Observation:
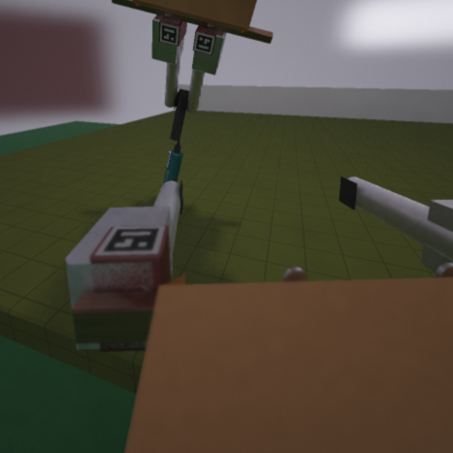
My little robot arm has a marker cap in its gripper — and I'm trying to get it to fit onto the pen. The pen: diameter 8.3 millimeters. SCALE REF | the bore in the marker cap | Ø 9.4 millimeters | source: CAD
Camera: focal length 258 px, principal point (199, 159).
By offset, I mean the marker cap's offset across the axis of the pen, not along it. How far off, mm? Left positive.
4.7 mm
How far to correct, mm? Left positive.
-4.7 mm
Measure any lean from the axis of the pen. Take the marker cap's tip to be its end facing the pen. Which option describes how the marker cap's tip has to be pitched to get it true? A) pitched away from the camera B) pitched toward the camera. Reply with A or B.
A
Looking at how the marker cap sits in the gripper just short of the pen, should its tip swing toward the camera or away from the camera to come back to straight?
Its tip should swing 7° away from the camera.
